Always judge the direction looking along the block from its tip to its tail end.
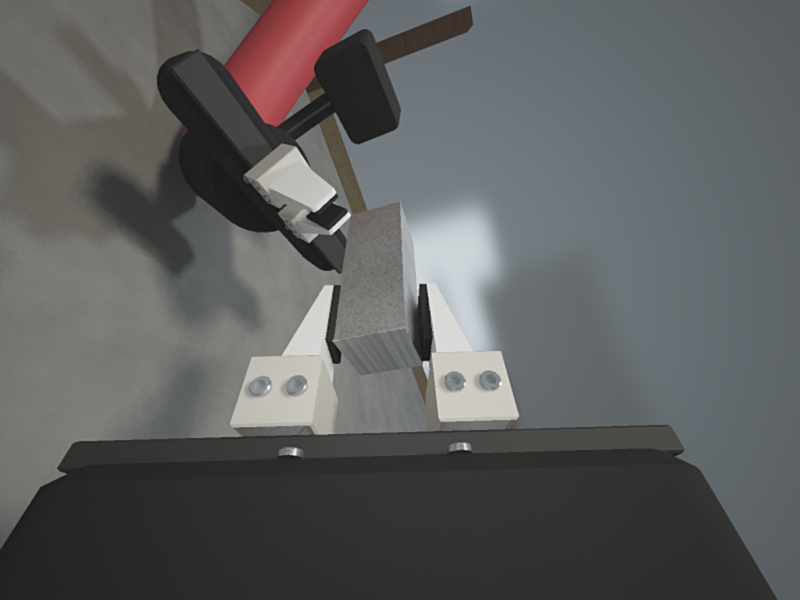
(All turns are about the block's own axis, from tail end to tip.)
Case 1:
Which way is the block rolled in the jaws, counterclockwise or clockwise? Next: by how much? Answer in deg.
clockwise, 16°
